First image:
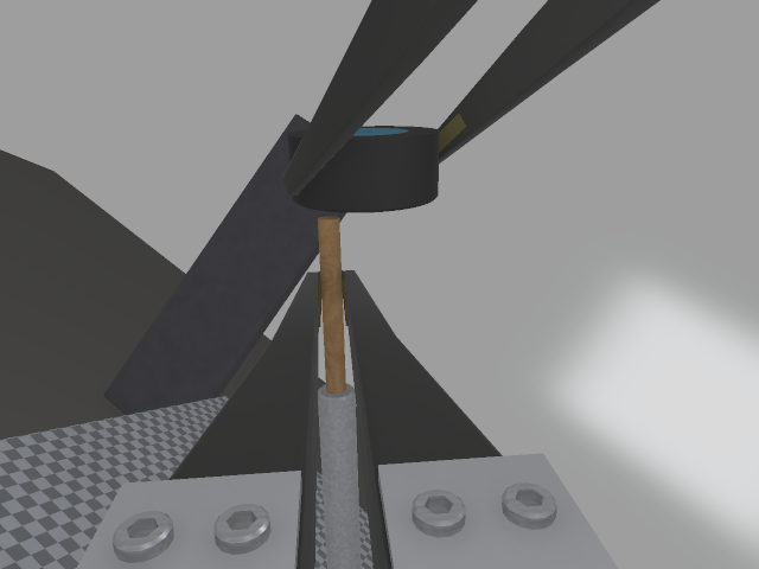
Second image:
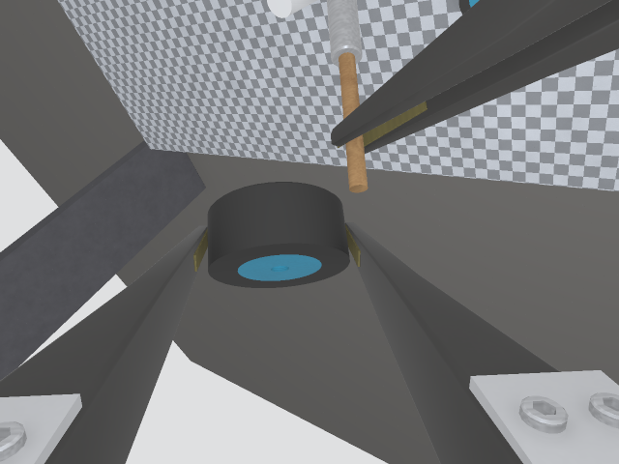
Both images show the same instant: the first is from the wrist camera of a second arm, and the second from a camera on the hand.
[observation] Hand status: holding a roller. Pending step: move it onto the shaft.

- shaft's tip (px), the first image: (328, 218)
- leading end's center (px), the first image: (365, 197)
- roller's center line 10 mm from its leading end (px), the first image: (364, 164)
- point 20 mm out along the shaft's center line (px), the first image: (325, 139)
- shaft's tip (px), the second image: (358, 188)
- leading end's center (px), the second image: (275, 213)
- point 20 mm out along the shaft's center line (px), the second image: (364, 249)
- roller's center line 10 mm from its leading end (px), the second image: (277, 240)
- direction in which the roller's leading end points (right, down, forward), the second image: [-0.09, -0.92, 0.37]
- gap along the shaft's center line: 2 mm
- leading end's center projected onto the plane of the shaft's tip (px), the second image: (275, 208)
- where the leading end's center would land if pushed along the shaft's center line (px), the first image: (365, 202)

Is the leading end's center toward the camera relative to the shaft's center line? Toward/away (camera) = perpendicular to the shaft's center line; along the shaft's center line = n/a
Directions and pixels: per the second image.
no

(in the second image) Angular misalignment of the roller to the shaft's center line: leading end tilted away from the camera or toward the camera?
away
